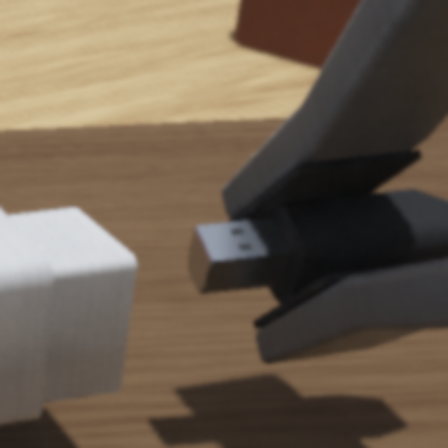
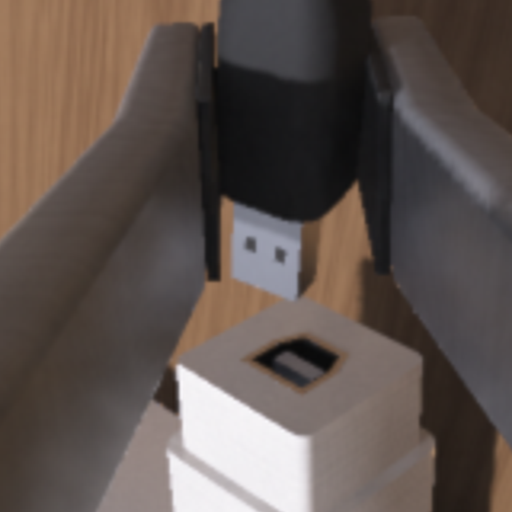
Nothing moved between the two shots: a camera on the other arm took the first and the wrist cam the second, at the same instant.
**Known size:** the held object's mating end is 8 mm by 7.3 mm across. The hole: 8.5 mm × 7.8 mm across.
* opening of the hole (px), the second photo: (299, 360)
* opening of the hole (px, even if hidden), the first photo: (96, 298)
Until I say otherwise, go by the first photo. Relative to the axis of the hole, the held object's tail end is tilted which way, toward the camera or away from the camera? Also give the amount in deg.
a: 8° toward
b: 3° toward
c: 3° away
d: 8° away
a
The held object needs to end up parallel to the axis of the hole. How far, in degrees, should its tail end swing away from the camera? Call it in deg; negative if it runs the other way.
8
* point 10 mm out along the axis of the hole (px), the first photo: (158, 290)
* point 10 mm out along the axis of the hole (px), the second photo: (297, 289)
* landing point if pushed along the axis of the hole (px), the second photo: (282, 381)
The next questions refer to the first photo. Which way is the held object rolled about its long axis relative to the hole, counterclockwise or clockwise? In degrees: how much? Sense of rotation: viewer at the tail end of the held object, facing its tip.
counterclockwise, 17°
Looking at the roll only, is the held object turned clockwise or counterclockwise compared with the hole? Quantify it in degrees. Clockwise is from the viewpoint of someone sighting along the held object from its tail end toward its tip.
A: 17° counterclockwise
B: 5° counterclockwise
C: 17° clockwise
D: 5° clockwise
A
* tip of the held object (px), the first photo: (197, 263)
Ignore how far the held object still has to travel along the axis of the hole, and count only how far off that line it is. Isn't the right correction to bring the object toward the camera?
No
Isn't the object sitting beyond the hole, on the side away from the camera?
No
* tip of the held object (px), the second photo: (279, 273)
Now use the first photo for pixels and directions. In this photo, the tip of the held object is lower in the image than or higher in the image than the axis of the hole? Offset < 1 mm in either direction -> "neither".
higher
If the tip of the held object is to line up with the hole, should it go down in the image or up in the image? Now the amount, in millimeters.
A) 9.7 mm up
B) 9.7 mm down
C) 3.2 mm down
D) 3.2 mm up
C
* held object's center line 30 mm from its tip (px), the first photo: (394, 242)
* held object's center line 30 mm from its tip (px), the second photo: (294, 31)
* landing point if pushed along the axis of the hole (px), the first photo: (104, 275)
